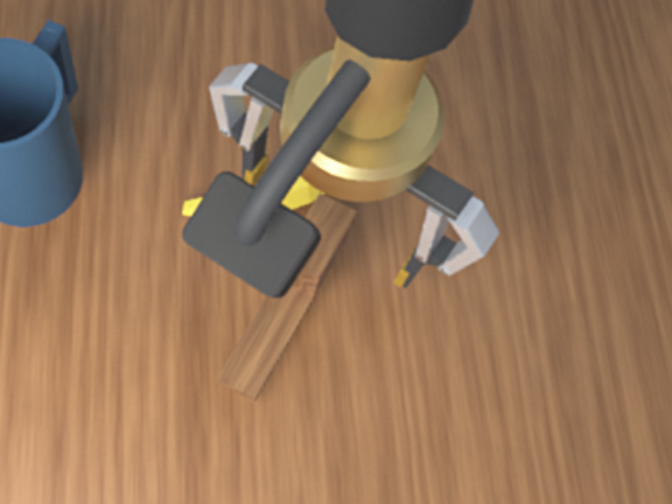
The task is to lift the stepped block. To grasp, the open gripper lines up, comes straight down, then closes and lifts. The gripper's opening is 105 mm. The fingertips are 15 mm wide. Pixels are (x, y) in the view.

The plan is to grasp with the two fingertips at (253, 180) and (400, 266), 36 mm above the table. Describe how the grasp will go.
It's held firmly, and lifts cleanly.
